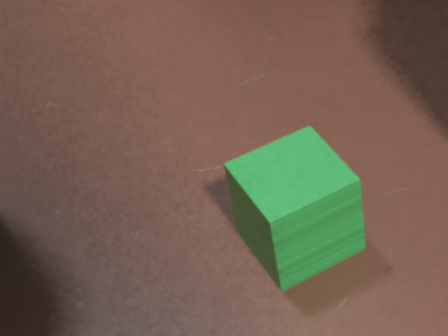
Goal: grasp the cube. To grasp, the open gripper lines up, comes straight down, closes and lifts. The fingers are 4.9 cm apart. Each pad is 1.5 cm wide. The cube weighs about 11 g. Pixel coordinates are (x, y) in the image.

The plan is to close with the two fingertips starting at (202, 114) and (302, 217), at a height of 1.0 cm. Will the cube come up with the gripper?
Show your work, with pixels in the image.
Way in: a finger hits the cube at (325, 169).
Answer: No
